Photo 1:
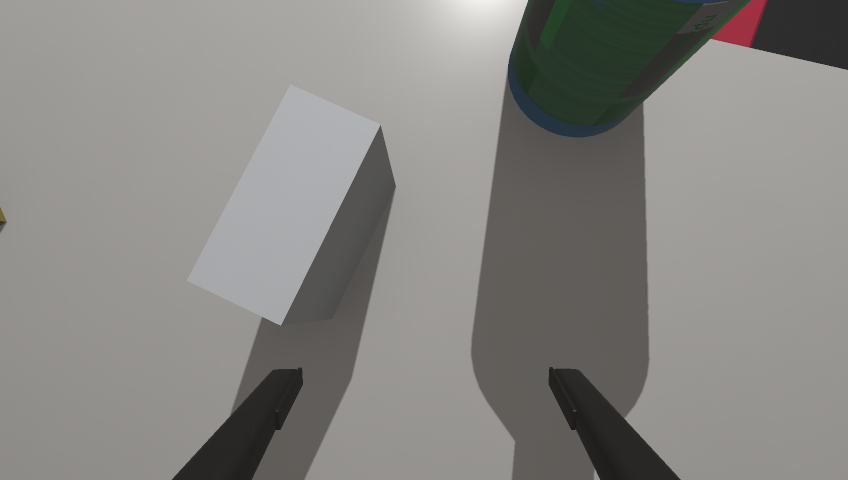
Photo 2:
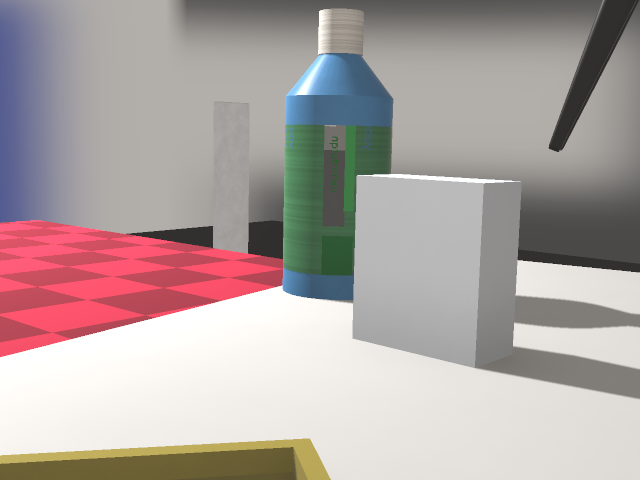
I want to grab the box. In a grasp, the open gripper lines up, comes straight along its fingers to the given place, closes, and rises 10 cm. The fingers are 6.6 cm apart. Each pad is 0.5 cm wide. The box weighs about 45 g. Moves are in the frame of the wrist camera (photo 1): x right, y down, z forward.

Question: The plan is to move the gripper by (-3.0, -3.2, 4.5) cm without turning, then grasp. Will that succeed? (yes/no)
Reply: no

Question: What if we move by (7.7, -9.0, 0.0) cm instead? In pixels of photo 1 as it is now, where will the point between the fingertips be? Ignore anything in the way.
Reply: (710, 41)

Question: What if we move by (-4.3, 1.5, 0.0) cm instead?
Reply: (266, 430)
